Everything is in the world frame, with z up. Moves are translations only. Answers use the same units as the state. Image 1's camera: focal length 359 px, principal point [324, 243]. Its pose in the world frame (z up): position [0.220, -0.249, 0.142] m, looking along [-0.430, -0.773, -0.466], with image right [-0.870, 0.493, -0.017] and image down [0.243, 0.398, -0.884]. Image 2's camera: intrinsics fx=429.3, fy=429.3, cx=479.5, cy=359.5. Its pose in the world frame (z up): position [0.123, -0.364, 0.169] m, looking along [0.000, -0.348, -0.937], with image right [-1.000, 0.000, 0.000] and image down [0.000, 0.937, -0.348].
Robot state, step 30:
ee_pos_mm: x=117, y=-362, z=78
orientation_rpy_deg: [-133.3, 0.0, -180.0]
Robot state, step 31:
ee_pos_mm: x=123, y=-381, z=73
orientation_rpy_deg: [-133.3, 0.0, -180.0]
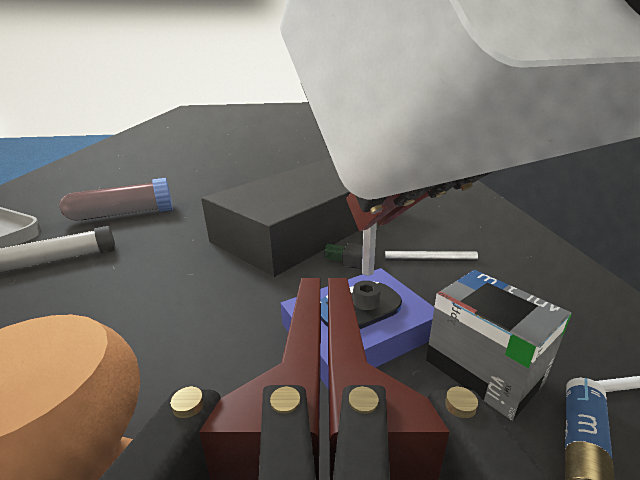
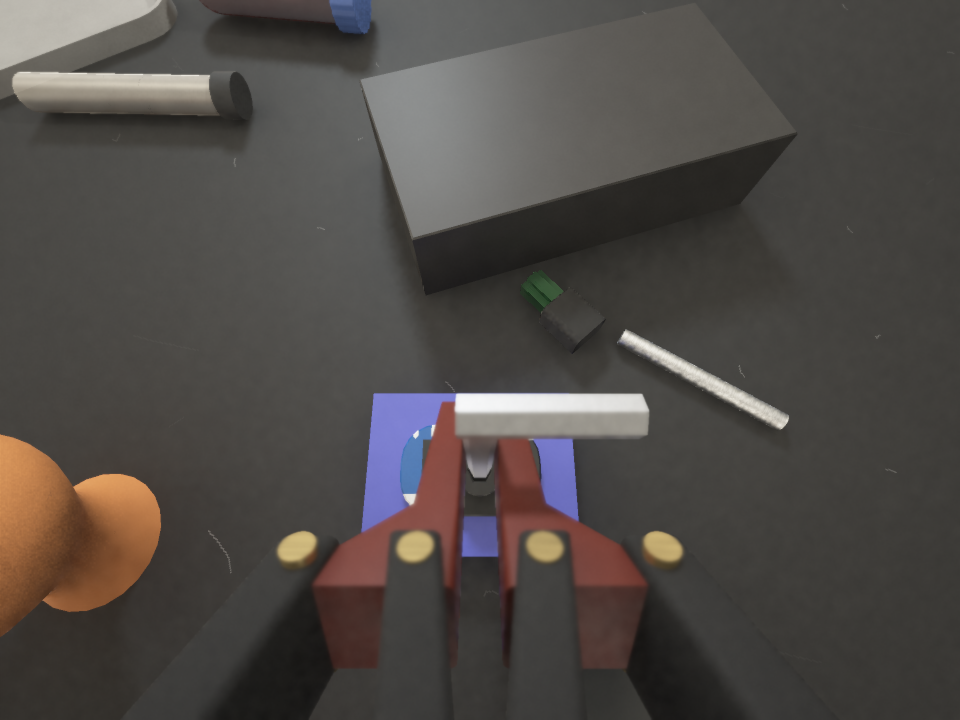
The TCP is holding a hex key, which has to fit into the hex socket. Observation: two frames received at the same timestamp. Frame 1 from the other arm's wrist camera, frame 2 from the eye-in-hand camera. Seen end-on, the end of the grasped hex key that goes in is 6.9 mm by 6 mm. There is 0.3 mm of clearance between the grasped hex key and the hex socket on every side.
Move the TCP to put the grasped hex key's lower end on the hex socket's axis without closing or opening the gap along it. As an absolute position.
x=123, y=-381, z=73
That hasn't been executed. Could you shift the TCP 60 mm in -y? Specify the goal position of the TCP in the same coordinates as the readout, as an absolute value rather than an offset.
x=123, y=-441, z=73
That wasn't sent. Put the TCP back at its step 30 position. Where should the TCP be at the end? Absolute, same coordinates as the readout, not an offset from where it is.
x=117, y=-362, z=78
